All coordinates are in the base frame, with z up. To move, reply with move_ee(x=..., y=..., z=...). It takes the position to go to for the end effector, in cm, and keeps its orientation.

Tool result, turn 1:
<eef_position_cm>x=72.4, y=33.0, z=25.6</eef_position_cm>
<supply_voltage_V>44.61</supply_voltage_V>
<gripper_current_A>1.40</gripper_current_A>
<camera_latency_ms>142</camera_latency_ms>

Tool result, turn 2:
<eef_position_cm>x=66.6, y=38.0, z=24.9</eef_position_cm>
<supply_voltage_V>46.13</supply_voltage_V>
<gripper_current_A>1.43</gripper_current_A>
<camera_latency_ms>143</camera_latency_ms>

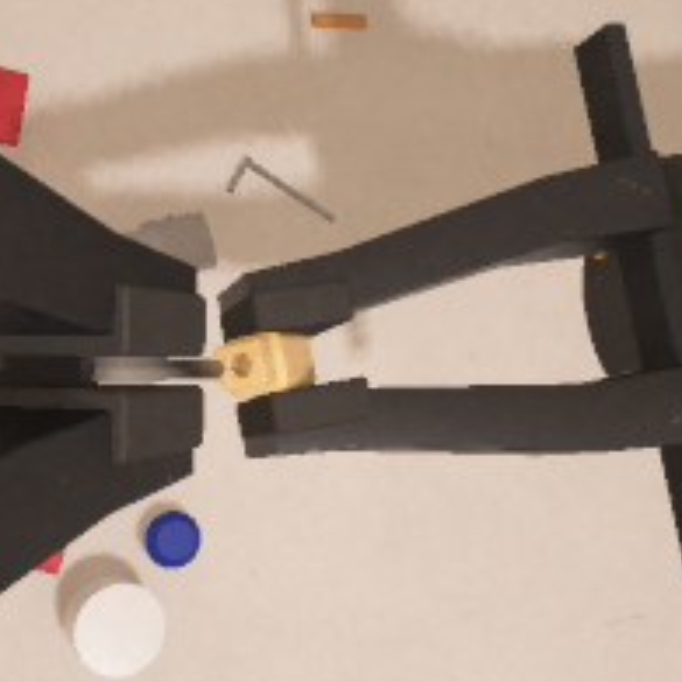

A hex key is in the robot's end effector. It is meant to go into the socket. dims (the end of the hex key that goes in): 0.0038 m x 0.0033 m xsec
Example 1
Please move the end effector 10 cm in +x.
move_ee(x=76.6, y=38.0, z=24.9)
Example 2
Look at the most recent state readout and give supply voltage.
46.13 V
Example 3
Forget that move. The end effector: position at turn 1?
x=72.4, y=33.0, z=25.6
